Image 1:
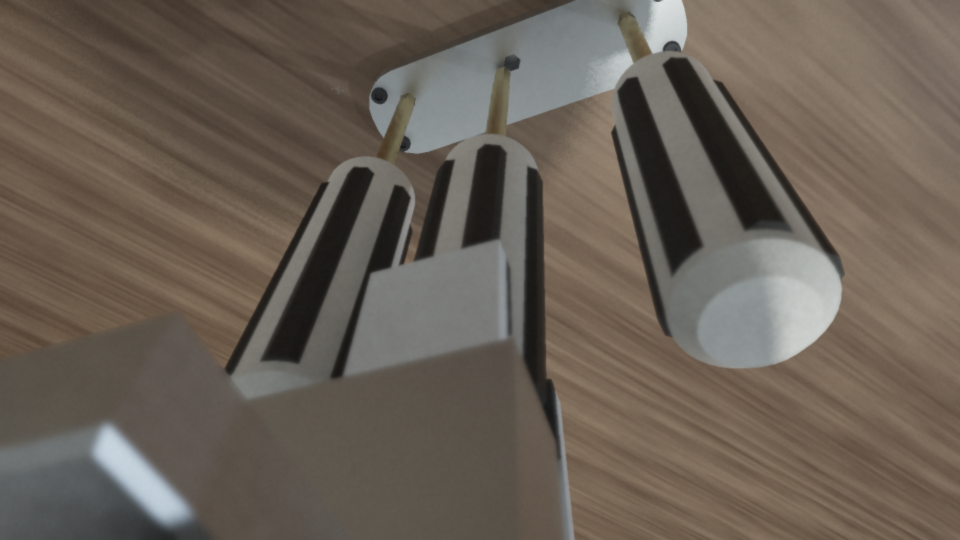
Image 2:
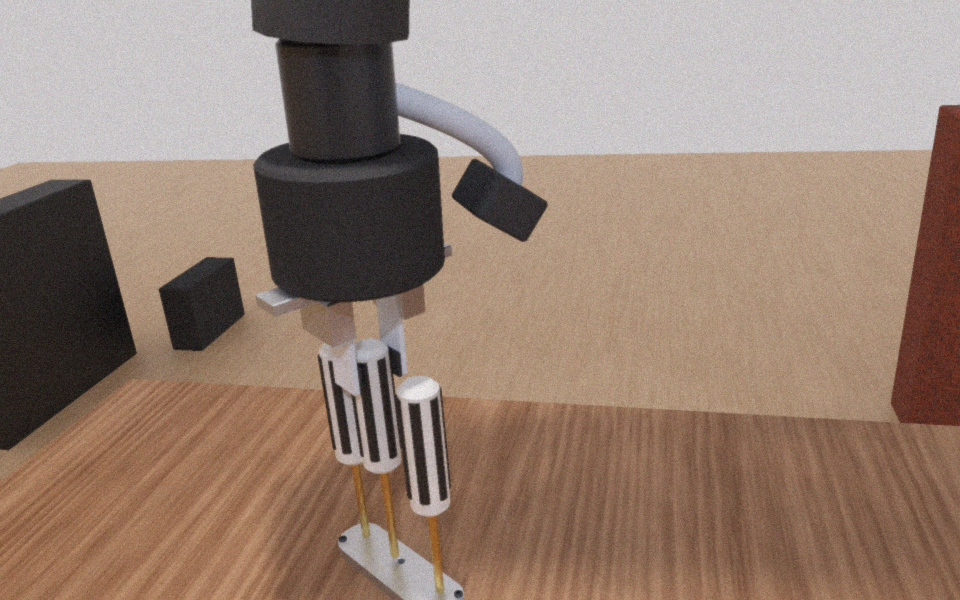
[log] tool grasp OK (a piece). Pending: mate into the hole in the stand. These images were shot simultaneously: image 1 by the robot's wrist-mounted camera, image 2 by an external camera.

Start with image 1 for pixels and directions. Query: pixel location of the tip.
(502, 74)
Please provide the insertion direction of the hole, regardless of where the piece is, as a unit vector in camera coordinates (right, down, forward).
[0.06, -0.59, 0.81]
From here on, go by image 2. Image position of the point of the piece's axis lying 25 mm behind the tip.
(390, 520)
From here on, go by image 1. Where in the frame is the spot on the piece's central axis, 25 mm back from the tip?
(498, 108)
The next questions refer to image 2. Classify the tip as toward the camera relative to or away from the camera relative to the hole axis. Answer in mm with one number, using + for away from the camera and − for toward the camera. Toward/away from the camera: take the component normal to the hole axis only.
2
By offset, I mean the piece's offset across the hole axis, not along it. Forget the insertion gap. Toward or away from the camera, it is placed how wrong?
Too far away from the camera
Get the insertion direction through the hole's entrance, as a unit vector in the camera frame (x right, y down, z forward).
[0.06, 0.92, 0.39]
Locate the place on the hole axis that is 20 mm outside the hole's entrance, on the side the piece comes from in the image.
(397, 533)
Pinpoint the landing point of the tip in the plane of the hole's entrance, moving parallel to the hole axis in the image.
(395, 559)
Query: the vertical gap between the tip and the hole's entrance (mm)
3
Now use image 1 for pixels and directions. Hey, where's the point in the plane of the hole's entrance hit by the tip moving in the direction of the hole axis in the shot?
(502, 71)
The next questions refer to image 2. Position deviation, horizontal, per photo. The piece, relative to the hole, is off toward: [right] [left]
Left
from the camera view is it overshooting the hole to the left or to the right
to the left
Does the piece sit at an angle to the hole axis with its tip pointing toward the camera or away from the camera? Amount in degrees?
1 degree toward
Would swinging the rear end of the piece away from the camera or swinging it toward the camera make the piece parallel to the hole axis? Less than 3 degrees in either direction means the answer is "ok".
ok
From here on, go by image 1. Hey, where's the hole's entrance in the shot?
(512, 62)
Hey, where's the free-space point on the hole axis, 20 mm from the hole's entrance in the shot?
(510, 88)
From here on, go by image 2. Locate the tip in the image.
(395, 555)
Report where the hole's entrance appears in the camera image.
(401, 561)
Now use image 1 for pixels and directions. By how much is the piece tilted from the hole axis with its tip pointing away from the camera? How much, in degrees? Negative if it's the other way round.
0
